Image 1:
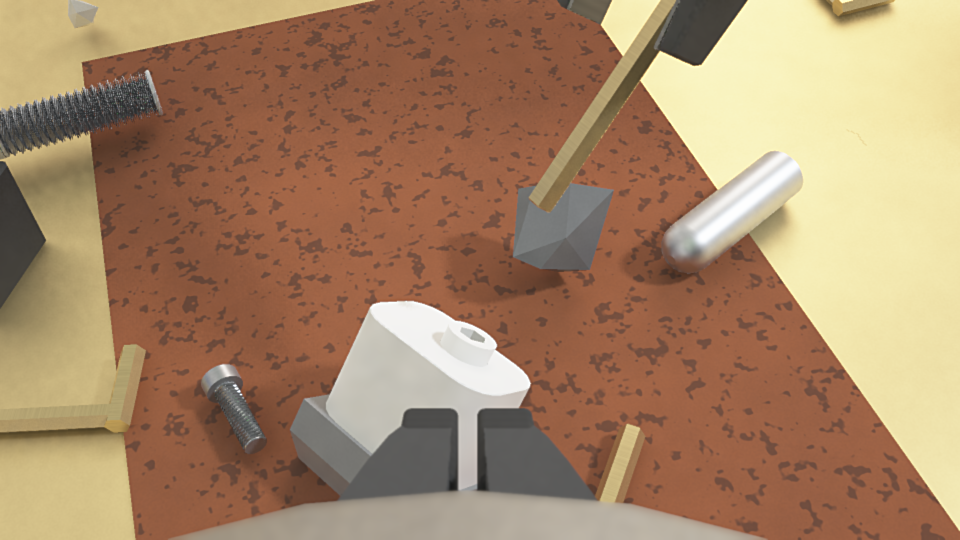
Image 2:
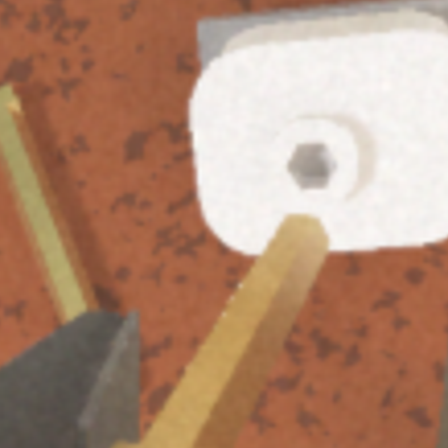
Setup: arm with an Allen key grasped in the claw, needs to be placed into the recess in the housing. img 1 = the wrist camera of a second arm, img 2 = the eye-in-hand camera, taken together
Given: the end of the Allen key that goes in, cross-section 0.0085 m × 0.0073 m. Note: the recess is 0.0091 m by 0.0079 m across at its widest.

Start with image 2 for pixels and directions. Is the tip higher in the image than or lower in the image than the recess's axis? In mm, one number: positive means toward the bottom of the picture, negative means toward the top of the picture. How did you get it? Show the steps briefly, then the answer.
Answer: Tip at (301,239), recess at (312,165)
Gap along the axis ≈ 43.3 mm
Pushed straight in, it lands at (312,172)
Its miss has a component of 6.2 px toward the bottom of the picture
Scale that way ≈ 5.98 px/mm
Offset = 6.2 / 5.98 = 1.0 mm
Final answer: 1.0
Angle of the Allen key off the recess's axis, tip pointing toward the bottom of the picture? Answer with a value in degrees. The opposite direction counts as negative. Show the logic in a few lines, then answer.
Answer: Tip at (301,239)
50 mm back along its center line: (219,386)
If it were straight, that would be at (281,370)
The difference has a component of 18.9 px toward the bottom of the picture
At about 9.33 px/mm, that's 18.9 / 9.33 = 2.0 mm
Its back end leans asin(2.0 / 50) = 2° that way, so its tip points toward the top of the picture
Final answer: -2
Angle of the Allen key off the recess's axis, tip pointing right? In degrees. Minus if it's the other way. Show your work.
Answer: Tip at (301,239)
50 mm back along its center line: (219,386)
If it were straight, that would be at (281,370)
The difference has a component of 61.7 px left
At about 9.97 px/mm, that's 61.7 / 9.97 = 6.2 mm
Its back end leans asin(6.2 / 50) = 7° that way, so its tip points right
Final answer: 7
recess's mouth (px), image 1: (472,335)
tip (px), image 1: (539,205)
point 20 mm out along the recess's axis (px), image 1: (502,276)
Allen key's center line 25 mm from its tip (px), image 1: (589,131)
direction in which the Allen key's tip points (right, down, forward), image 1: [-0.53, 0.79, 0.31]
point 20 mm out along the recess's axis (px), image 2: (307,192)
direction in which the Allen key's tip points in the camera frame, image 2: [0.21, -0.46, 0.86]
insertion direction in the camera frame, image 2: [0.09, -0.43, 0.90]
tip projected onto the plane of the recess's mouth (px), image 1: (474,334)
